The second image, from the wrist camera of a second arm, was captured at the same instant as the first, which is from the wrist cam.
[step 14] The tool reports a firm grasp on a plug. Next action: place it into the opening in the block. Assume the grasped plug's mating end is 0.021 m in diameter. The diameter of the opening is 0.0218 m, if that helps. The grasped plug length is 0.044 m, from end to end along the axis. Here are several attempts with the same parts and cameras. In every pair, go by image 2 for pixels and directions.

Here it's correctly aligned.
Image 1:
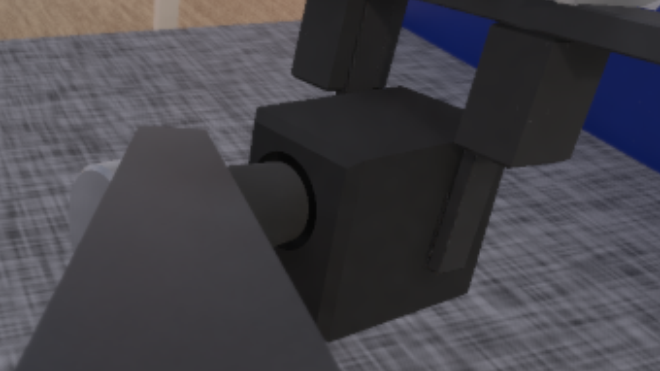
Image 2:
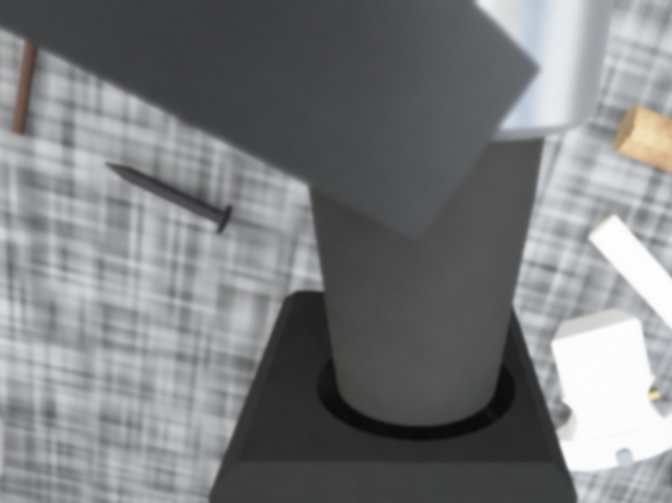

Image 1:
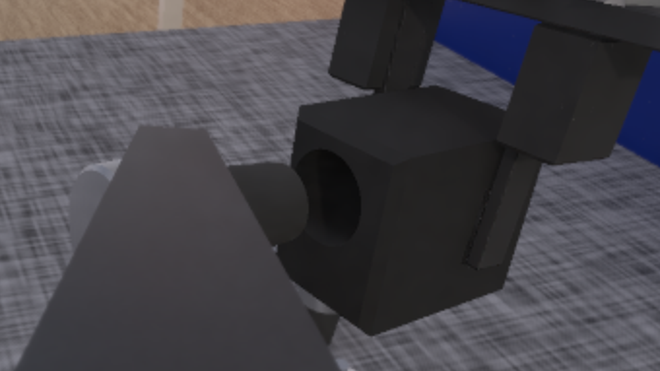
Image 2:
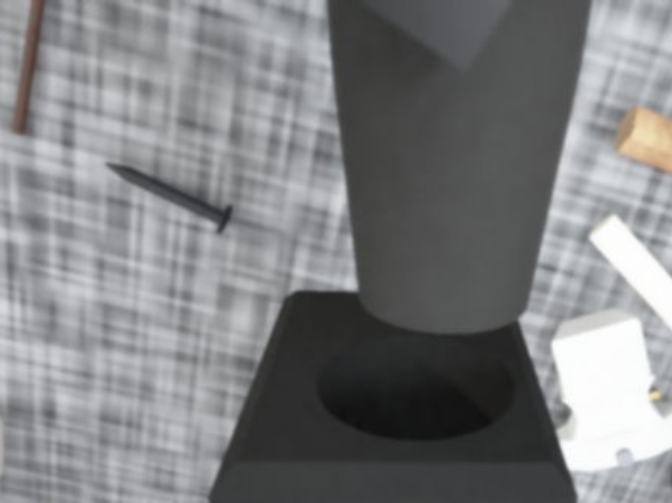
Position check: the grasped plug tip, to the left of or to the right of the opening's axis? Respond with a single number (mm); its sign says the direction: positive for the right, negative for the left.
2.5

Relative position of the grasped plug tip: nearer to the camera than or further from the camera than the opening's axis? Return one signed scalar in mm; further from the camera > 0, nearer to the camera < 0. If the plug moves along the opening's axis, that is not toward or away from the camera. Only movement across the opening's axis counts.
0.0
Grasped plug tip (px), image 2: (443, 294)
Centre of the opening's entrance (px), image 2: (417, 381)
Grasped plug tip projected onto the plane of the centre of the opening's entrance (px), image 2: (439, 382)

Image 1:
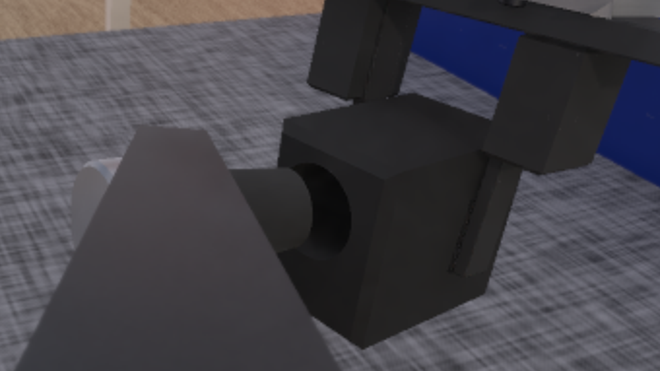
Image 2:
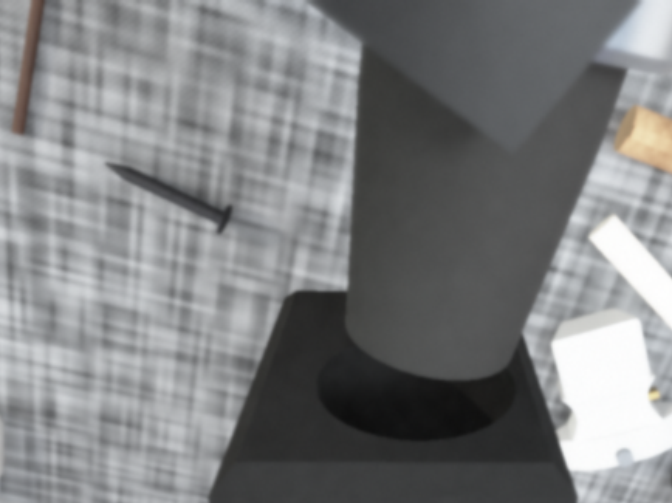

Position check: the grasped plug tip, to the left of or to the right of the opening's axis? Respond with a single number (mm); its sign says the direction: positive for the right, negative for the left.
1.2

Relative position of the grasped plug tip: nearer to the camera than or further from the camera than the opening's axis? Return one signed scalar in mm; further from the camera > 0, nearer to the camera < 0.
-2.0
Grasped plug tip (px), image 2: (430, 333)
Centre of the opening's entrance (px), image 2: (417, 381)
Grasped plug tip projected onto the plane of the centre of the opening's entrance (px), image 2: (427, 391)

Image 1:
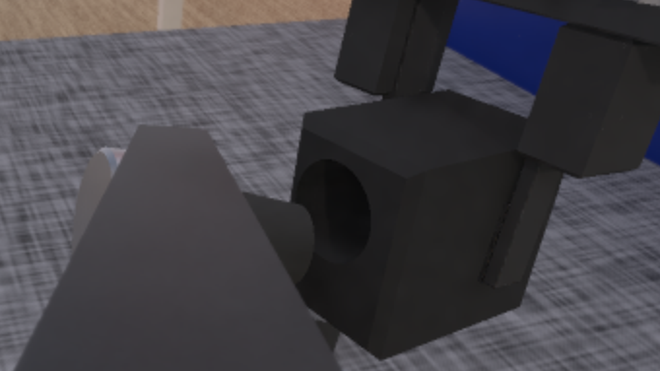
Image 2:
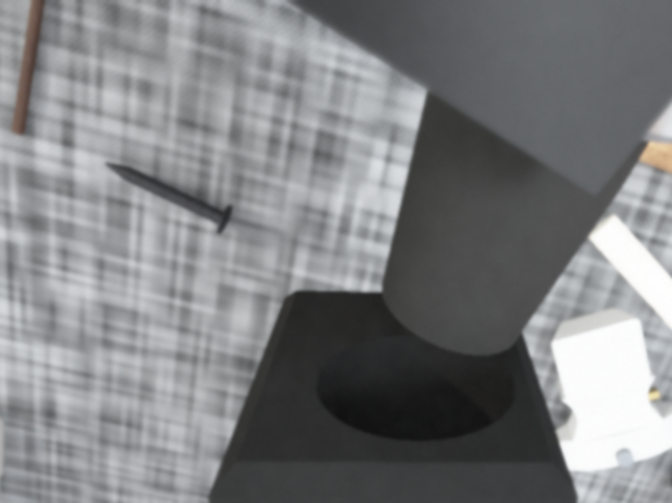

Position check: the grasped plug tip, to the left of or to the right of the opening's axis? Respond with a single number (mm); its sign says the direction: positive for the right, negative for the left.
3.6

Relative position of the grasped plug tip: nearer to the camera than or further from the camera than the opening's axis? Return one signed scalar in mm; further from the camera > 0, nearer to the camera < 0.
8.7
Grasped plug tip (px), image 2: (452, 304)
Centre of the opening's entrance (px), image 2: (417, 381)
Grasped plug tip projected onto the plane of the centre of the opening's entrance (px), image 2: (449, 345)

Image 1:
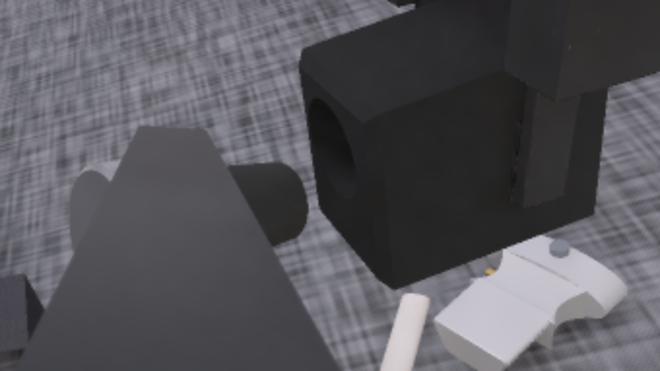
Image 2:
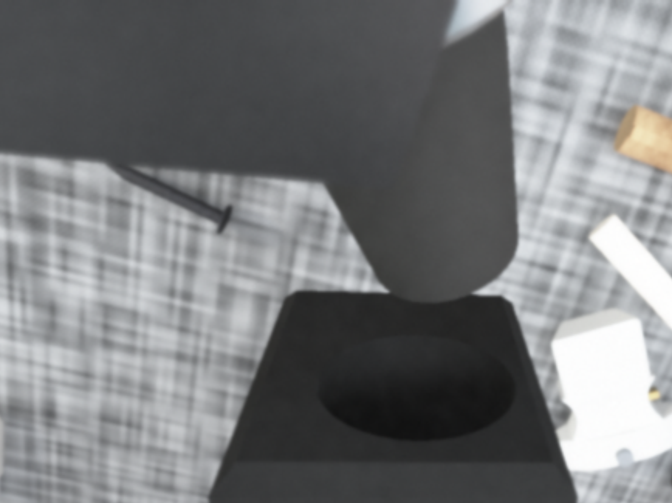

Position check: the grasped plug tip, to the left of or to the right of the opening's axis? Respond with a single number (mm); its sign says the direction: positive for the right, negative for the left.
2.5

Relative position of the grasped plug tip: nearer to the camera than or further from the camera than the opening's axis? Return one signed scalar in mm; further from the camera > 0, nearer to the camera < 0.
10.8
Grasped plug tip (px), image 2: (444, 247)
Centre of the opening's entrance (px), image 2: (417, 381)
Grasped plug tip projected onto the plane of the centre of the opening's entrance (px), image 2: (440, 336)

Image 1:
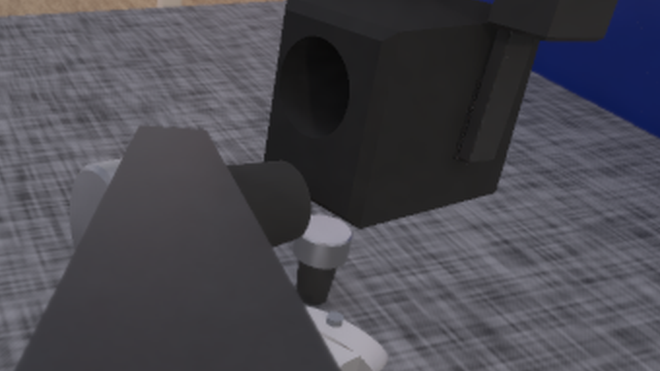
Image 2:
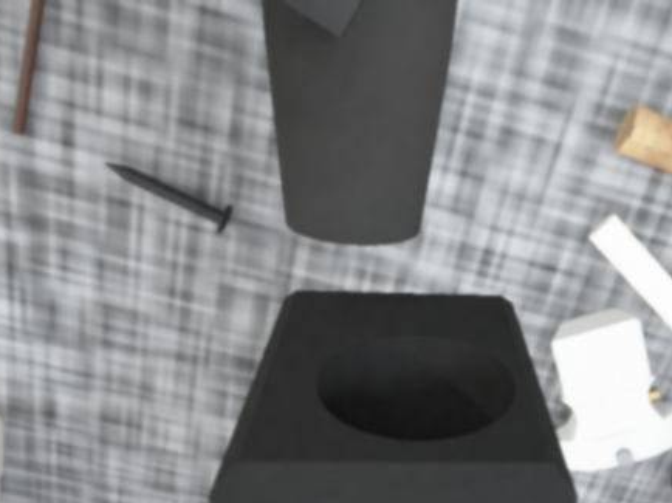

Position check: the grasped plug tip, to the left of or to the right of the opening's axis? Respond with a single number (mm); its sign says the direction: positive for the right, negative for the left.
-7.4

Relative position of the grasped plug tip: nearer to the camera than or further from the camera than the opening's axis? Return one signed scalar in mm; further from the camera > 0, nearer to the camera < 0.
21.6
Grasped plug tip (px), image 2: (354, 224)
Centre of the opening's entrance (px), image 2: (417, 381)
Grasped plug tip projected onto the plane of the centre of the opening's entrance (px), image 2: (355, 299)
